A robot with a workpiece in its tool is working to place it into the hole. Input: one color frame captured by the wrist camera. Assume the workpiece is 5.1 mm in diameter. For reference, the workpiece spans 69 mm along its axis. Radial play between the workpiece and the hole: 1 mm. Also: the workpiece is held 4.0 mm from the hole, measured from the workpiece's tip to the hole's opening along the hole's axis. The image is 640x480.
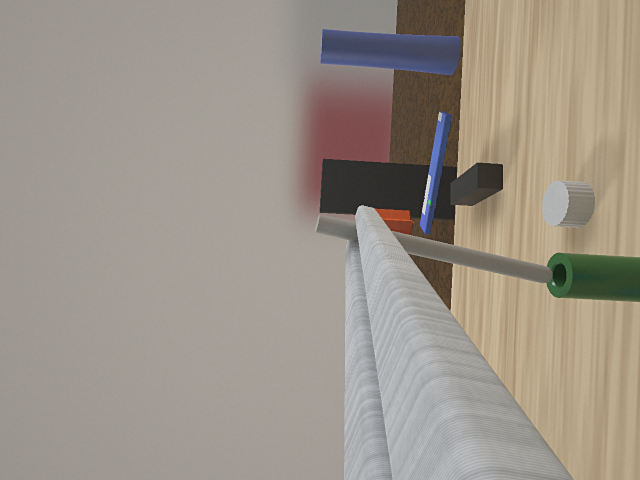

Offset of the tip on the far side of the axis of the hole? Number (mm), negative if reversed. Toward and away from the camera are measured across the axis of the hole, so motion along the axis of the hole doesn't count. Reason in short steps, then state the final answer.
Tip at x=550, y=276, hole at x=558, y=275
Gap along the axis ≈ 4.0 mm
Pushed straight in, it lands at x=564, y=277
Its miss has a component of 6.1 px to the near side
Scale that way ≈ 2.08 px/mm
Offset = 6.1 / 2.08 = 2.9 mm
=> -2.9
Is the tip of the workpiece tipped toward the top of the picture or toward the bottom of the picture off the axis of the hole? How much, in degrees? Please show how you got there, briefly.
Tip at x=550, y=276
50 mm back along its center line: x=383, y=238
If it were straight, that would be at x=376, y=266
The difference has a component of 28.1 px toward the top of the picture
At about 3.6 px/mm, that's 28.1 / 3.6 = 7.8 mm
Its tail end leans asin(7.8 / 50) = 9° that way, so its tip points toward the bottom of the picture
=> down, 9 deg
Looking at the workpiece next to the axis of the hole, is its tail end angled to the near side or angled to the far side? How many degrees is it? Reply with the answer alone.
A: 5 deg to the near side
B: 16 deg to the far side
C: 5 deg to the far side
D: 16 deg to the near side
A
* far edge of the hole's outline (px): x=551, y=274
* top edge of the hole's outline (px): x=558, y=263
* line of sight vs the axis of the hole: 59 deg
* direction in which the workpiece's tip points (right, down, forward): [0.97, 0.21, 0.11]
